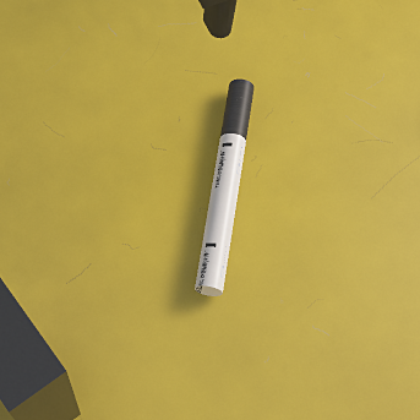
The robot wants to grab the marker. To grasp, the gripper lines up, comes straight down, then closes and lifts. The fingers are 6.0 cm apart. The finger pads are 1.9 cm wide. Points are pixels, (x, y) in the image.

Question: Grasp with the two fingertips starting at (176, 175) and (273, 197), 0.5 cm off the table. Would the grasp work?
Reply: No.
